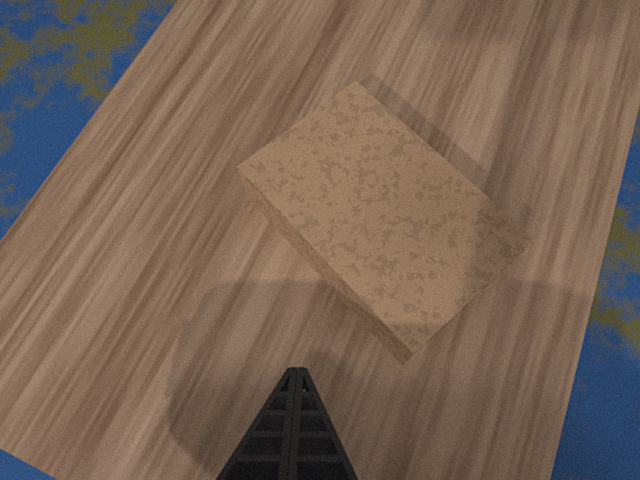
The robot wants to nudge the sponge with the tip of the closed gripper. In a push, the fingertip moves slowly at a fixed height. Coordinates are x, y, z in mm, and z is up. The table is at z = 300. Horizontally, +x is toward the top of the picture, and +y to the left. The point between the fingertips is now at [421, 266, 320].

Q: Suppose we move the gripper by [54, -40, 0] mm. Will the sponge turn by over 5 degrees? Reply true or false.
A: true
